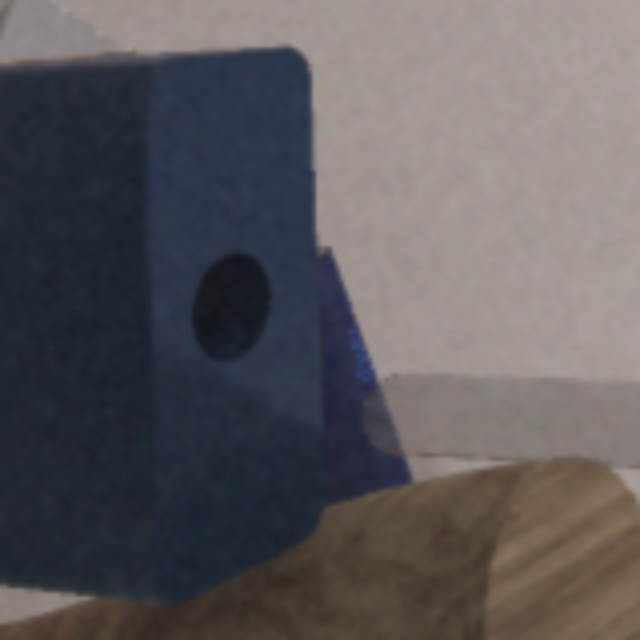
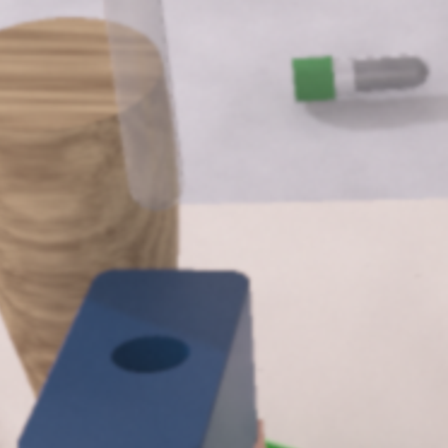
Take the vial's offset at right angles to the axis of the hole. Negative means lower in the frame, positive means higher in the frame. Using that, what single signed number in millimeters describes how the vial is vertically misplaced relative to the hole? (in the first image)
-11 mm
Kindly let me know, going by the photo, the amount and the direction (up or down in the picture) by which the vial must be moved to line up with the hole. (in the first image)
Up, 11 mm
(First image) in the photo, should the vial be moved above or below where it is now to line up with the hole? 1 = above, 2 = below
1
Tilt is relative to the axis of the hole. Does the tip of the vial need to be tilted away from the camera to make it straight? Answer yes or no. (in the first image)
yes
